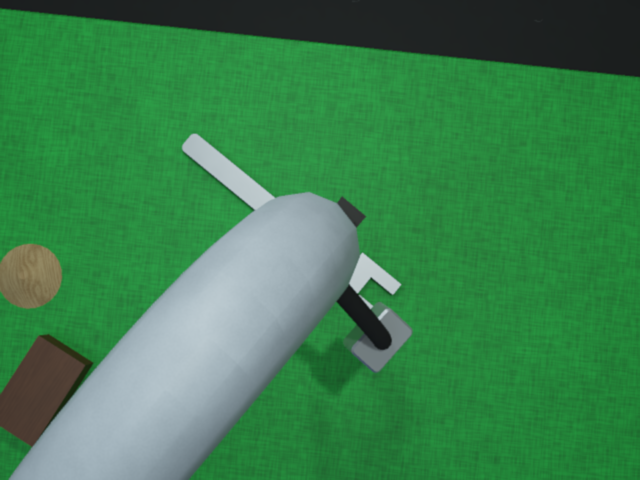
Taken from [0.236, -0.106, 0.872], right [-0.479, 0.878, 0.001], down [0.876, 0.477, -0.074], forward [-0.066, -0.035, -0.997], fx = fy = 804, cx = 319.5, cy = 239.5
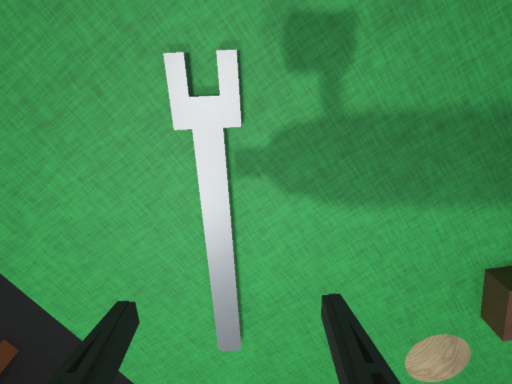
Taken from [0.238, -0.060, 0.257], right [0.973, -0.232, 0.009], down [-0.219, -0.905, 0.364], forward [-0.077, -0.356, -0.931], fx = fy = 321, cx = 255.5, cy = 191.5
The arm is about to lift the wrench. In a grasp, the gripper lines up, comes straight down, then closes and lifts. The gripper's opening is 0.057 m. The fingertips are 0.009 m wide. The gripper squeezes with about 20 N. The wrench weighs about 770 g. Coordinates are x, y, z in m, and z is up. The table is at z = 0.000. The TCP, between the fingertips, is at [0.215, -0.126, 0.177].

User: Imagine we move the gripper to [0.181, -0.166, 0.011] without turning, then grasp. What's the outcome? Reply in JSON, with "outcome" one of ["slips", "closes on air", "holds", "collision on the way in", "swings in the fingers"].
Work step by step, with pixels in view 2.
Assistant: Open fingertips: [182, 215] and [250, 213]
Their height above the table: 0.011 m
Way in: clear.
The fingers overlap it by 0.003 m from their tips.
Width at the pads: 0.022 m
Once gripped, the pads press on it head-on.
Weight: about 770 g
Center of mass: [217, 211], 0.001 m horizontally from the middle of where it's gripped
The pads can hold that.
Answer: {"outcome": "holds"}

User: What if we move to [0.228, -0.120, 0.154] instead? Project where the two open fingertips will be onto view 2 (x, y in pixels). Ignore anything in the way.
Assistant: [186, 247] and [341, 241]

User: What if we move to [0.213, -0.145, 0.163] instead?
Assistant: [163, 323] and [315, 318]

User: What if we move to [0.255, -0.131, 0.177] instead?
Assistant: [266, 298] and [451, 292]

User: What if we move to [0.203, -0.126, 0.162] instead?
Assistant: [120, 288] and [279, 283]
